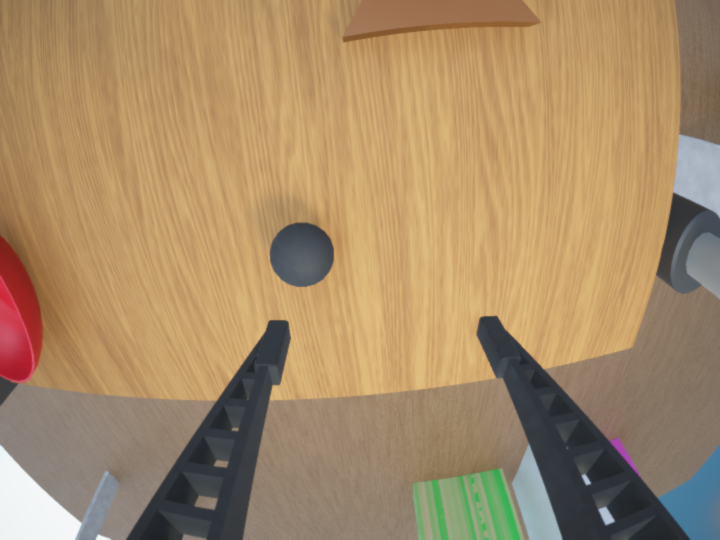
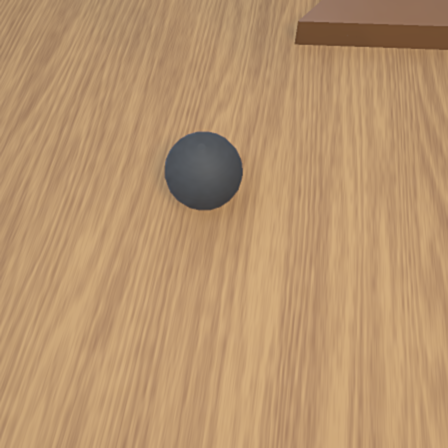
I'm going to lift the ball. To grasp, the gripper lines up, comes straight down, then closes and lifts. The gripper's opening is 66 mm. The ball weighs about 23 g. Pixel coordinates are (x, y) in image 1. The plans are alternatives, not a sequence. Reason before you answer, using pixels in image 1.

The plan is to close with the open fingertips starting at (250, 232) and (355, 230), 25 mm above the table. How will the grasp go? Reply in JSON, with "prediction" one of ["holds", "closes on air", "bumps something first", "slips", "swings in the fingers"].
Way in: clear.
The fingers overlap it by 11 mm from their tips.
They meet a corner or a slope.
That's too steep for friction to hold.
Answer: {"prediction": "slips"}

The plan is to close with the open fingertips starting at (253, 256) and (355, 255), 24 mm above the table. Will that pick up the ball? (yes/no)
Way in: clear.
The fingers overlap it by 18 mm from their tips.
Width at the pads: 40 mm
Once gripped, the pads press on it about 10° from head-on.
Weight: about 23 g
Center of mass: (301, 254), 1 mm horizontally from the middle of where it's gripped
The pads can hold that.
Answer: yes

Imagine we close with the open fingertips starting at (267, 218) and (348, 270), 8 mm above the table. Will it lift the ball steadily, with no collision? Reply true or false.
Way in: clear.
The fingers overlap it by 33 mm from their tips.
Width at the pads: 41 mm
Once gripped, the pads press on it head-on.
Weight: about 23 g
Center of mass: (301, 254), 3 mm horizontally from the middle of where it's gripped
The pads can hold that.
Answer: true
